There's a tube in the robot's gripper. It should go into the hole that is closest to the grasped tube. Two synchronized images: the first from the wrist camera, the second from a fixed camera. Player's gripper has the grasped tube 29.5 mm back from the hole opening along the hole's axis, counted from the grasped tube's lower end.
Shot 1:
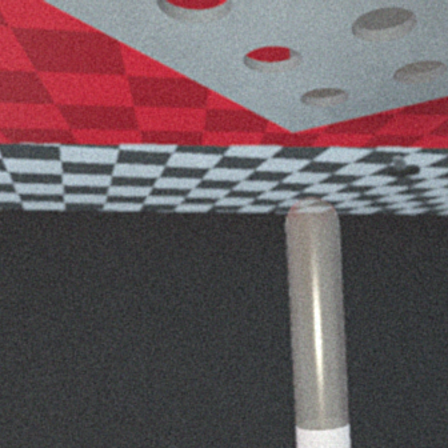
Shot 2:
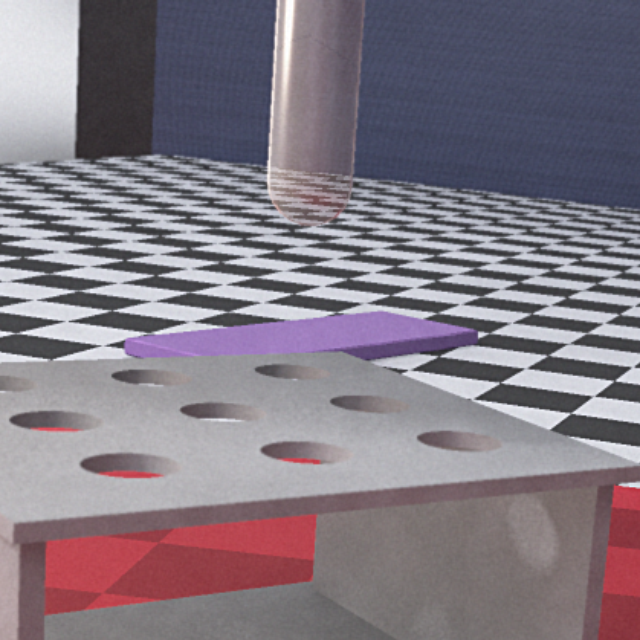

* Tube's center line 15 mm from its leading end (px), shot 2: (314, 109)
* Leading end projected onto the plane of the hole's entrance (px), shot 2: (294, 441)
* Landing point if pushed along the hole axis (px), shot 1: (300, 55)

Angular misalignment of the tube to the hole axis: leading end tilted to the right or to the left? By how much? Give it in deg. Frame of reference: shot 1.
Right, 1.2°

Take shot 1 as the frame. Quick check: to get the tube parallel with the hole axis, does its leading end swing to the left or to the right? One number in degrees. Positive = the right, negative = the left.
-1.2
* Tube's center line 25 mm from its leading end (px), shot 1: (317, 317)

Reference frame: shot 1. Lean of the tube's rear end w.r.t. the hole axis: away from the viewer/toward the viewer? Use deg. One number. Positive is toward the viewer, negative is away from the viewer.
-0.1
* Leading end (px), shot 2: (307, 224)
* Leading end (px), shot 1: (311, 198)

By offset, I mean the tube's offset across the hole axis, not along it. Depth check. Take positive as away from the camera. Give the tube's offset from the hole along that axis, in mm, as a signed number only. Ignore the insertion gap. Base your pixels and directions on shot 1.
-1.6
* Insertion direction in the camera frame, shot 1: [-0.07, -1.00, -0.03]
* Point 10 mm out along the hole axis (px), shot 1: (276, 108)
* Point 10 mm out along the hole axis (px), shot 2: (311, 378)
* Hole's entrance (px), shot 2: (307, 452)
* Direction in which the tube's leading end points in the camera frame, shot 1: [-0.05, -1.00, -0.03]
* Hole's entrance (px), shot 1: (272, 60)
